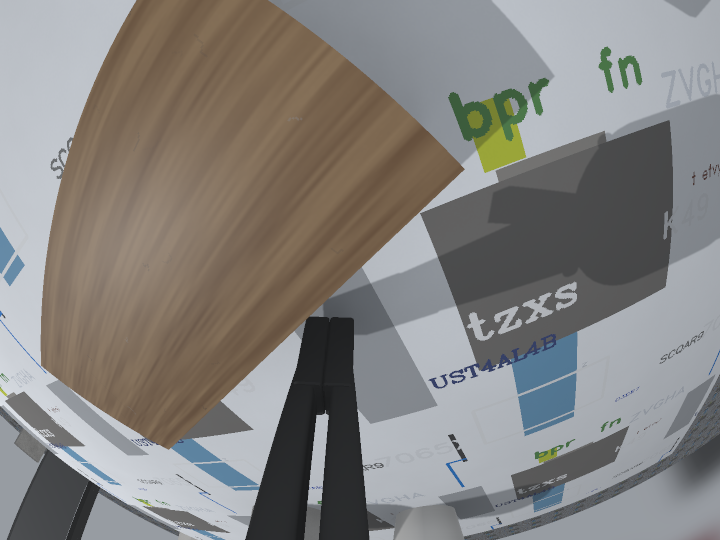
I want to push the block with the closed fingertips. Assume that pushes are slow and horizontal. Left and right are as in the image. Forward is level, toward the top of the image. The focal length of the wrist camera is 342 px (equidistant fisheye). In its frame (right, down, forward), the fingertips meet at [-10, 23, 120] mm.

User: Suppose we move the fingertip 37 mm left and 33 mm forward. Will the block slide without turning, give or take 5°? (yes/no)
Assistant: yes
